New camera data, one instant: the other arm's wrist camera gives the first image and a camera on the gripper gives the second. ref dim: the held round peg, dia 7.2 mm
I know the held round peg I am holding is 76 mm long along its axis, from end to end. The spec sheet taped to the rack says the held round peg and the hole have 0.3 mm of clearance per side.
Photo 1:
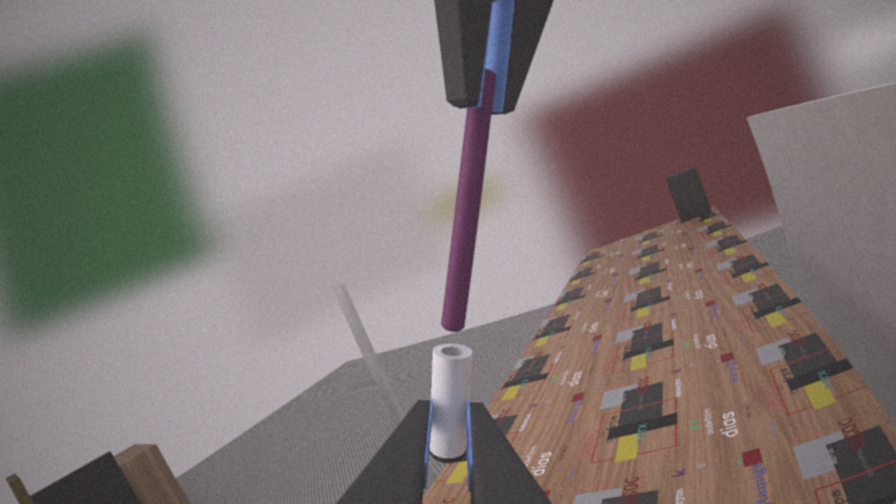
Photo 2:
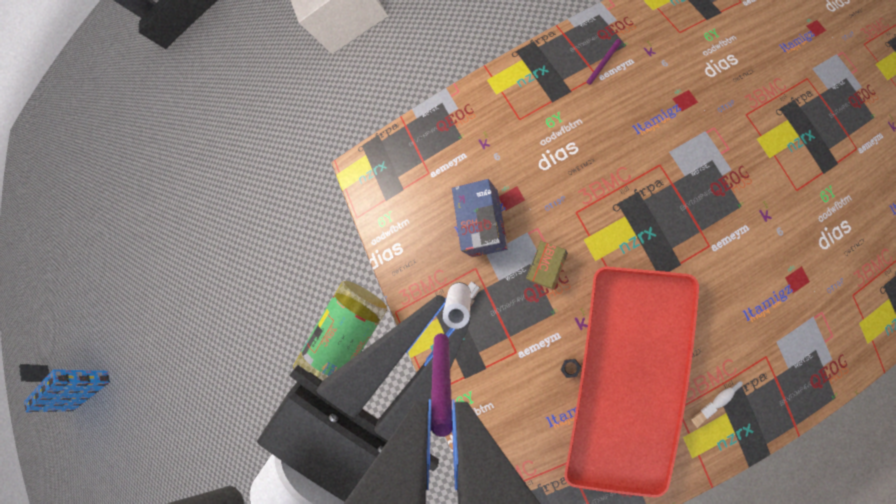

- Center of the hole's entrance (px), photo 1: (452, 351)
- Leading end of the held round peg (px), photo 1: (452, 329)
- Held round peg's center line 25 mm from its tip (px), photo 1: (462, 246)
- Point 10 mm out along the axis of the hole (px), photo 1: (454, 322)
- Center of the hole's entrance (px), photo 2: (456, 316)
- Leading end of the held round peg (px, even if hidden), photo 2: (441, 339)
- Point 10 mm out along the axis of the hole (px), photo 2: (455, 323)
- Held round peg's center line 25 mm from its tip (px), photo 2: (441, 362)
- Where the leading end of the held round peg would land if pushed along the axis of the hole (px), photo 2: (443, 330)
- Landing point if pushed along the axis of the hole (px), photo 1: (450, 363)
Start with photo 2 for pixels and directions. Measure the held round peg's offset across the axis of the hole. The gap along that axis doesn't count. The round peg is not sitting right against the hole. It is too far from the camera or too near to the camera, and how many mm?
Too far from the camera, by 8.7 mm.
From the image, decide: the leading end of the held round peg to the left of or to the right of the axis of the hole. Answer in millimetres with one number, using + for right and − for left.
-4.9
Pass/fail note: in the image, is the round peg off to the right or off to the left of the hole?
Off to the left
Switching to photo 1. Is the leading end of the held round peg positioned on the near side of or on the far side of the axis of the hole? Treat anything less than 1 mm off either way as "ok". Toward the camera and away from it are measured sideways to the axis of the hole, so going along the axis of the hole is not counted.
Near side
